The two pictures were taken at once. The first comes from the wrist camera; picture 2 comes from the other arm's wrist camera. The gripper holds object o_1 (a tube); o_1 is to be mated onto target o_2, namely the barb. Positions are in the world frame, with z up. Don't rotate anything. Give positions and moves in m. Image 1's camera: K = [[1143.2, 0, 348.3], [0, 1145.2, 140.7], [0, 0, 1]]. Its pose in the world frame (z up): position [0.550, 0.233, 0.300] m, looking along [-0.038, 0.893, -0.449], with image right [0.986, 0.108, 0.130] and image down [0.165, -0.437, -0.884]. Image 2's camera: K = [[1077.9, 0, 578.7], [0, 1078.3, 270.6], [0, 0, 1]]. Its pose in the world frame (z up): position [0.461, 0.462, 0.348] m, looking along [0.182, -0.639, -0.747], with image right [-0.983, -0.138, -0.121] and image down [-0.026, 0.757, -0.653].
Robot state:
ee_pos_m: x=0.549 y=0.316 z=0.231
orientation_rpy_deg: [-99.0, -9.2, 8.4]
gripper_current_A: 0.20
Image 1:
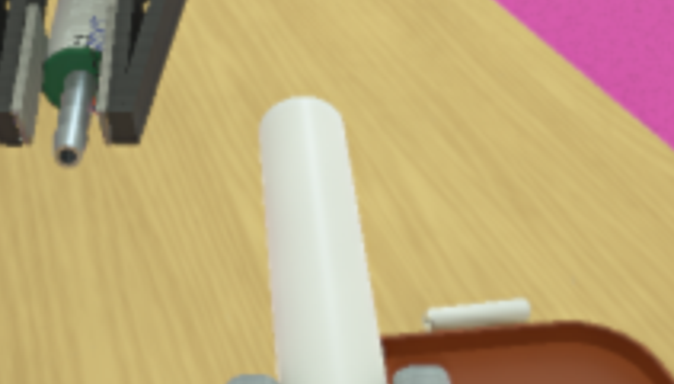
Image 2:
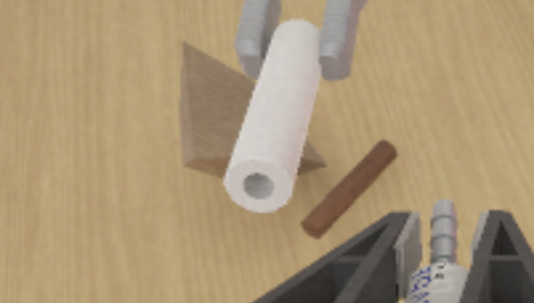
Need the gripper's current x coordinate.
0.549
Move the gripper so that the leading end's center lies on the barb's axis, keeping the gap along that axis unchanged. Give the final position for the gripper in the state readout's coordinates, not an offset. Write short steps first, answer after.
Now at x=0.549 y=0.316 z=0.231
Move by x=-0.027 y=-0.006 z=-0.007
x: 0.549 - 0.027 = 0.522
y: 0.316 - 0.006 = 0.310
z: 0.231 - 0.007 = 0.224
Answer: x=0.522 y=0.310 z=0.224
